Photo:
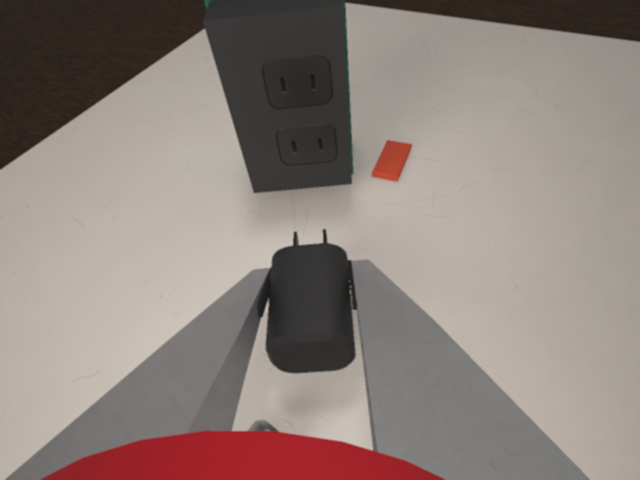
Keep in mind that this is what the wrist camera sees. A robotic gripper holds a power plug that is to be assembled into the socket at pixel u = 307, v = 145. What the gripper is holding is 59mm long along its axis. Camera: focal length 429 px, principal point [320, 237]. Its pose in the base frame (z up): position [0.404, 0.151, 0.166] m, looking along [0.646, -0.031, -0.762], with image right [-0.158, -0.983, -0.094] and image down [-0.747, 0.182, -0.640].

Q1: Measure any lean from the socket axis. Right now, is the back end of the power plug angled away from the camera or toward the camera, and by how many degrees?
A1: Toward the camera, 3 degrees

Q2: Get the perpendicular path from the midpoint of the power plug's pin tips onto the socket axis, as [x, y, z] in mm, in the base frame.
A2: [-0.1, -0.9, 13.7]

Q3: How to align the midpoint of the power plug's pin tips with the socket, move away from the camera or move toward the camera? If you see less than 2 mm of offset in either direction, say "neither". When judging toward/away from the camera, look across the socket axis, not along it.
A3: toward

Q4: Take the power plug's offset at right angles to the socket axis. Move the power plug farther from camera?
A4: No

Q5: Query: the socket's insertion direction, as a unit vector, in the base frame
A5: [0.99, -0.12, 0.00]

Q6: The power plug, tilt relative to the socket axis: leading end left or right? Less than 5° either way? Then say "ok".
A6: ok

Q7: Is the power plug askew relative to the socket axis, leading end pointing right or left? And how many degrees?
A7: right, 1°

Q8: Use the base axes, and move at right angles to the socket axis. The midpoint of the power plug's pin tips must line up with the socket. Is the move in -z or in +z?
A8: +z
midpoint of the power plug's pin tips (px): [310, 234]
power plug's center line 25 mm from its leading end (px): [310, 280]
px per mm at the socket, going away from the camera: 1.7
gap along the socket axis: 44.7 mm
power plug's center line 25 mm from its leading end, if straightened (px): [311, 282]
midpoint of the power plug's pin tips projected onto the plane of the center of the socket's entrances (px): [308, 167]
